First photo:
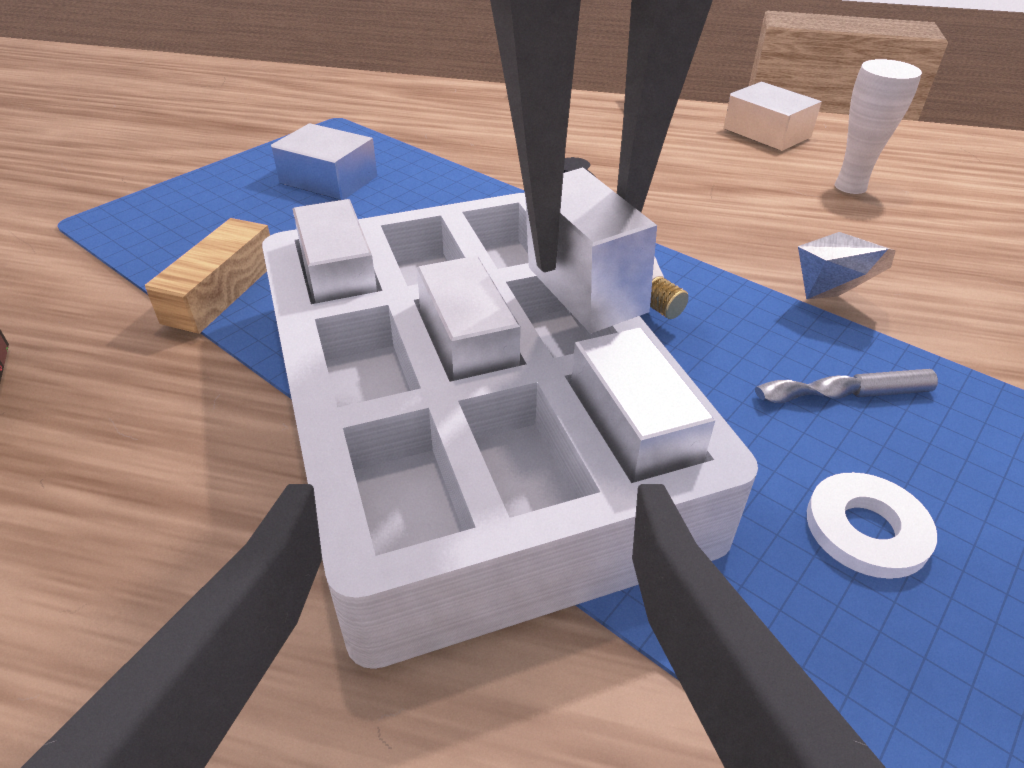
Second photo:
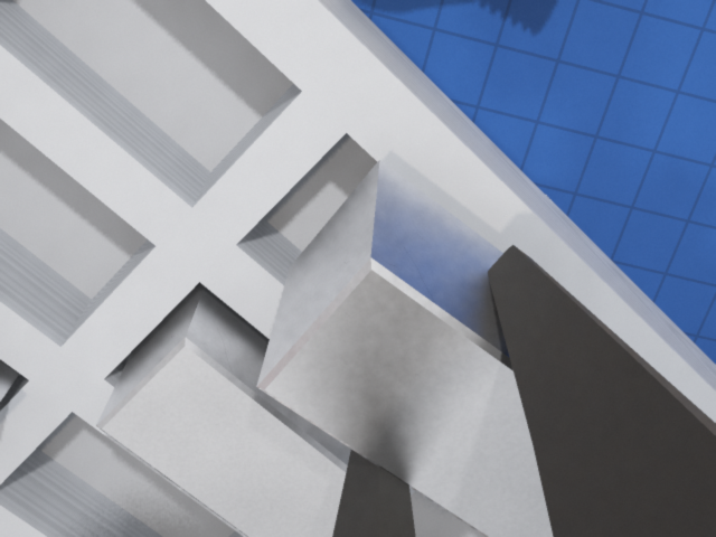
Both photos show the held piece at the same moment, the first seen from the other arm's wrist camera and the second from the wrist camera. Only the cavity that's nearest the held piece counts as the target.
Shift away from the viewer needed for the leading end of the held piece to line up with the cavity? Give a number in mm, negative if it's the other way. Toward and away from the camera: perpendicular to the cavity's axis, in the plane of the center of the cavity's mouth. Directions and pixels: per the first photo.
0
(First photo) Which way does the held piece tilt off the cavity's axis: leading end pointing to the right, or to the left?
Right
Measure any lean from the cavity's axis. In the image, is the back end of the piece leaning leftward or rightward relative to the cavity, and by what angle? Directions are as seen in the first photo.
Leftward, 4°
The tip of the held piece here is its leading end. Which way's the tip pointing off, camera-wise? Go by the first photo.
Away from the camera.
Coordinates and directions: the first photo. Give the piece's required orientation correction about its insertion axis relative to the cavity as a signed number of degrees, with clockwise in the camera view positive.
6°
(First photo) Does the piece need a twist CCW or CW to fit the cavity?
It needs a 6° twist CW.
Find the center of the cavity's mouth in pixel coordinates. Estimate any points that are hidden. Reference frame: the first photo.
(562, 310)
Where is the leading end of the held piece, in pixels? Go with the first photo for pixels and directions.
(586, 290)
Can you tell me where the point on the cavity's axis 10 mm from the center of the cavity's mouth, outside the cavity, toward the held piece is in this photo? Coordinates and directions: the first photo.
(563, 291)
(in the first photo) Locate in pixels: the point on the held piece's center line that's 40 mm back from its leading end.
(587, 208)
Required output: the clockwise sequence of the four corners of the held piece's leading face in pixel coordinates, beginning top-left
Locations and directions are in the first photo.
(531, 269), (582, 253), (645, 313), (591, 333)
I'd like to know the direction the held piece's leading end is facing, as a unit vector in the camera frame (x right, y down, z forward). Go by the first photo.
[0.06, 0.73, 0.68]
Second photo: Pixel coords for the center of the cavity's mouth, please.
(394, 283)
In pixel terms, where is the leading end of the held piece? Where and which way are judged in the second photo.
(444, 294)
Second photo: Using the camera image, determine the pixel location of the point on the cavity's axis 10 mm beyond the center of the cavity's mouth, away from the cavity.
(396, 305)
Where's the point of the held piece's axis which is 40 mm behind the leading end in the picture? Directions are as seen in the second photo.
(453, 416)
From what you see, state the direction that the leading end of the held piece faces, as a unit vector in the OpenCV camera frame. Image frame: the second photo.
[0.05, -0.45, 0.89]
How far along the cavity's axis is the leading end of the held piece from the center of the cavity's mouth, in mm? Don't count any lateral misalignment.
11 mm
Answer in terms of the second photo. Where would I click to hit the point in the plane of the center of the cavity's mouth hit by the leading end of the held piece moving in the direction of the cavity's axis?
(439, 270)
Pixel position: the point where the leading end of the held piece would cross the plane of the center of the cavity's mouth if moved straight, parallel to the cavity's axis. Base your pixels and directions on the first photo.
(584, 312)
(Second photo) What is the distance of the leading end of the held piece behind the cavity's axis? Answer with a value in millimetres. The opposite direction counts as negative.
-2
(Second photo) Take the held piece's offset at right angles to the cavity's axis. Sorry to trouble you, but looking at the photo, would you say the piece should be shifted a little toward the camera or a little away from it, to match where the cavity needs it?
away
